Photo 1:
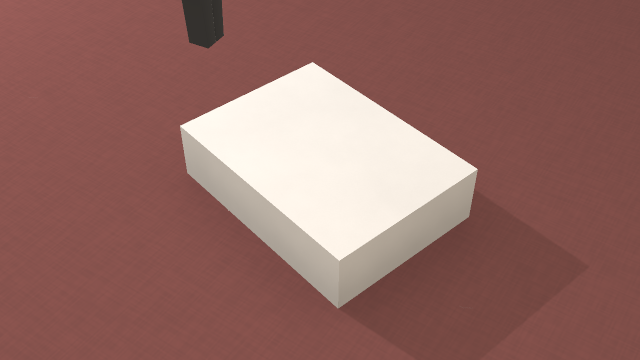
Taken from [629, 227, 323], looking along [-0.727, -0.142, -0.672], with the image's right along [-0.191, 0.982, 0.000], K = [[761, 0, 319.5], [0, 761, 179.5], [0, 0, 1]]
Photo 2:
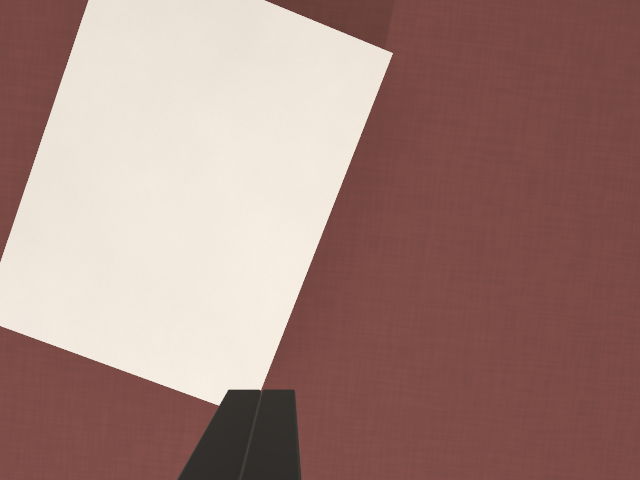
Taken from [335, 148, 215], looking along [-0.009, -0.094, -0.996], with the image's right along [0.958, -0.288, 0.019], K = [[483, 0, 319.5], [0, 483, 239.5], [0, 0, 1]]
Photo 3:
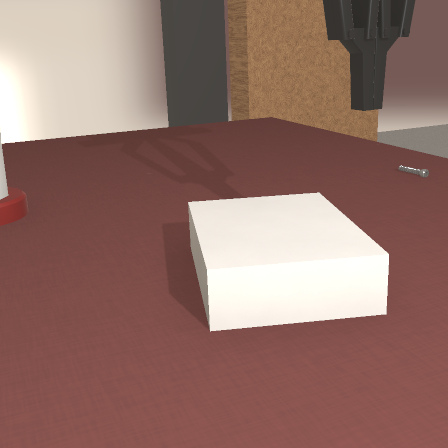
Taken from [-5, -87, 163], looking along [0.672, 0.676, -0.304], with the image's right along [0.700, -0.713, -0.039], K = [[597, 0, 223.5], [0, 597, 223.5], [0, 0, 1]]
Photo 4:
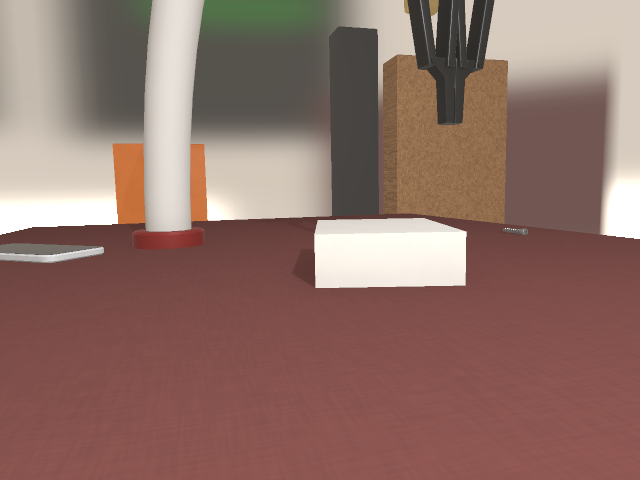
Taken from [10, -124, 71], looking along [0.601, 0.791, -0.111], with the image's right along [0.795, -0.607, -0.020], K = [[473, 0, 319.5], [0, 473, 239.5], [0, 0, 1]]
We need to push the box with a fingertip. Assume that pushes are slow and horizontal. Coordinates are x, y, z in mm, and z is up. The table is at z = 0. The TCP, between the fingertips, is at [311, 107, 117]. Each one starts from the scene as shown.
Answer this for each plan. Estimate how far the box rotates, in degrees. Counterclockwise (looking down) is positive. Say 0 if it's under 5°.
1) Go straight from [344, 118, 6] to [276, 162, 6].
-19
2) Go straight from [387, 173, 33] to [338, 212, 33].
26
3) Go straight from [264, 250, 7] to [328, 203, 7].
-36
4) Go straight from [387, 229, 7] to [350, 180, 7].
-8
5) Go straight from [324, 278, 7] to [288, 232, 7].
11
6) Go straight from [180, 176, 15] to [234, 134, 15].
19
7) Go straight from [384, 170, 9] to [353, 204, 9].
21
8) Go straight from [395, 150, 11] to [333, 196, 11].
27
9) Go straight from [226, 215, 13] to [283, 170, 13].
0
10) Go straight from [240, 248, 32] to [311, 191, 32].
-29
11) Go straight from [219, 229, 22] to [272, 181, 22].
0
